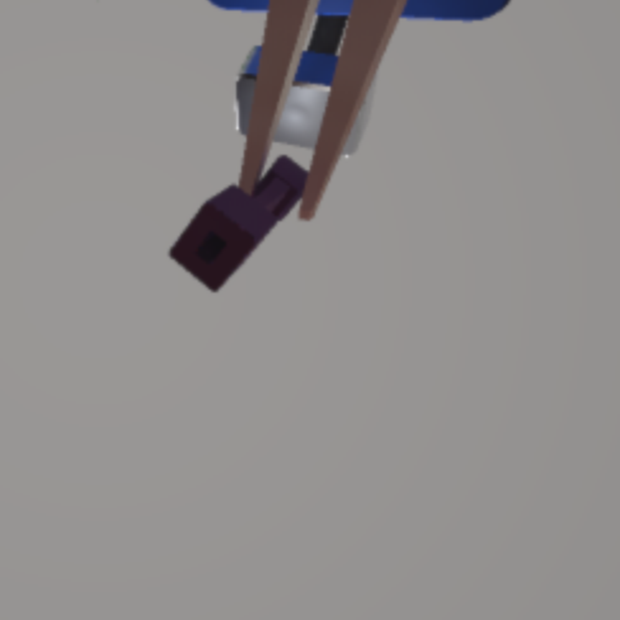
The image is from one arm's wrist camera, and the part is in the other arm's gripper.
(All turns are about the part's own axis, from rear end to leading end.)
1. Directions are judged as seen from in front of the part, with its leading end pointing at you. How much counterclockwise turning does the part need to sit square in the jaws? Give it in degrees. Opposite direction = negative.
29

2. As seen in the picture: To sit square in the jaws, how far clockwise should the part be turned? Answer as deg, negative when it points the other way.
-29

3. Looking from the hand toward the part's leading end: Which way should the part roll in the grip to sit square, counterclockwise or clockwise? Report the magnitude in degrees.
Clockwise, 29°
